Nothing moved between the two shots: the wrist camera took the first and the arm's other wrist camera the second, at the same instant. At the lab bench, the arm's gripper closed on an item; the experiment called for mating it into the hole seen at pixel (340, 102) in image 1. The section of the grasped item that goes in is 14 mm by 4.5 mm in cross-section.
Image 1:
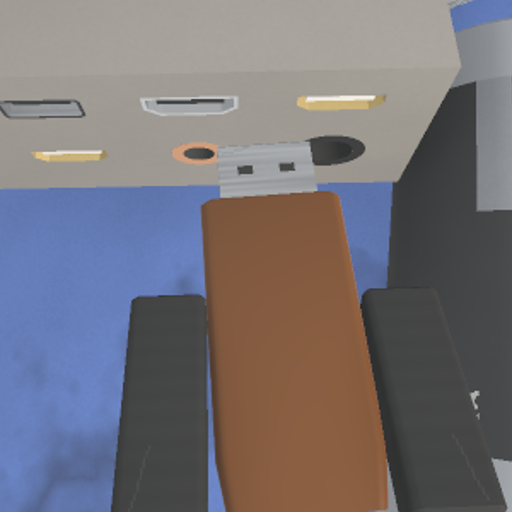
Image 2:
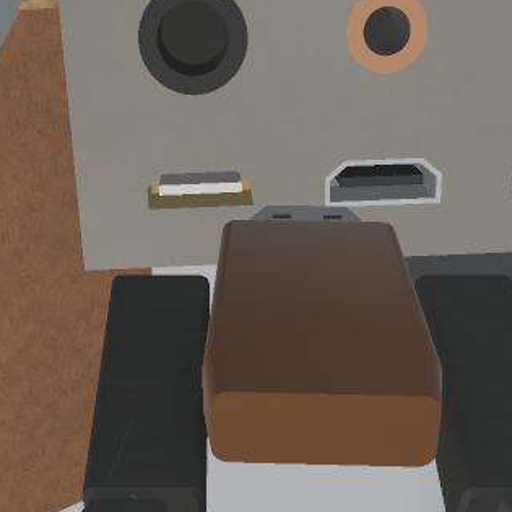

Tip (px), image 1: (262, 150)
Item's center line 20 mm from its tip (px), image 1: (277, 278)
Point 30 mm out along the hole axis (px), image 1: (359, 290)
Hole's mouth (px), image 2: (200, 190)
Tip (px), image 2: (305, 222)
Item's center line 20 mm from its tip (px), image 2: (311, 287)
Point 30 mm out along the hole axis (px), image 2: (199, 258)
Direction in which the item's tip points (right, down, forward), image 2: [0.04, -0.43, 0.90]
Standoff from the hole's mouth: 9.2 mm
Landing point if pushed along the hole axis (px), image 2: (298, 203)
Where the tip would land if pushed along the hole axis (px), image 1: (260, 97)

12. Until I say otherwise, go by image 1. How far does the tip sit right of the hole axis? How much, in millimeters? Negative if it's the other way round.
-12.8

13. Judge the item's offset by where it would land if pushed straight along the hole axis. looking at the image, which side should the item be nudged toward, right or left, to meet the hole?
right

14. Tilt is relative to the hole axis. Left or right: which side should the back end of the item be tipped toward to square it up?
Left

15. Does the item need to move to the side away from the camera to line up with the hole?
Yes

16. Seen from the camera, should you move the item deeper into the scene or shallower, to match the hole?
Deeper

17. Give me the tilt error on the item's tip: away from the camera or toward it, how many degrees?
Away from the camera, 4°

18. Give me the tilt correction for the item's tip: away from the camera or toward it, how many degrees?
Toward the camera, 4°

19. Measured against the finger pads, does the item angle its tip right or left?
Left

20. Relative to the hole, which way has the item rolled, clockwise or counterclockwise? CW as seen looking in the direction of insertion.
Clockwise

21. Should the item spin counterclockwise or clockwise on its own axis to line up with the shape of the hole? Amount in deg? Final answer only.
2° counterclockwise

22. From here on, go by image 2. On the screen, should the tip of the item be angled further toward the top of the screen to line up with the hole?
No
